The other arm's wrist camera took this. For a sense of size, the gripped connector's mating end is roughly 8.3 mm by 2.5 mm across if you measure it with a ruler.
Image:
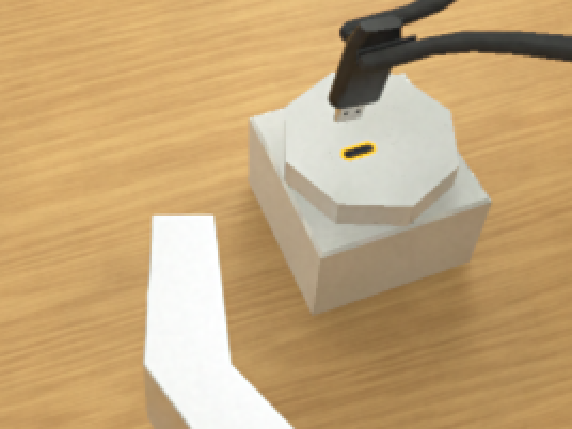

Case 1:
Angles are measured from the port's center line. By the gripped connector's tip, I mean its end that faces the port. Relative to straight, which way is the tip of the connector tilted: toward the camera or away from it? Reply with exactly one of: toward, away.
toward

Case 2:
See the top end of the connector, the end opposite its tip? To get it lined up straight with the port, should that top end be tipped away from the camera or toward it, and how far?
Toward the camera, 4 degrees.
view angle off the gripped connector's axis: 45 degrees
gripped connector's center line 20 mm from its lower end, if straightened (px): (354, 64)
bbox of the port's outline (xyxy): [343, 144, 373, 158]
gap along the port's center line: 12.4 mm
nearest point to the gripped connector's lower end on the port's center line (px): (363, 121)
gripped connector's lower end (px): (347, 117)
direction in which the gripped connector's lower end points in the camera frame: [-0.13, 0.67, 0.73]
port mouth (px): (358, 151)

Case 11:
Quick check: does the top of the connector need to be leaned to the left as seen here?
Yes.
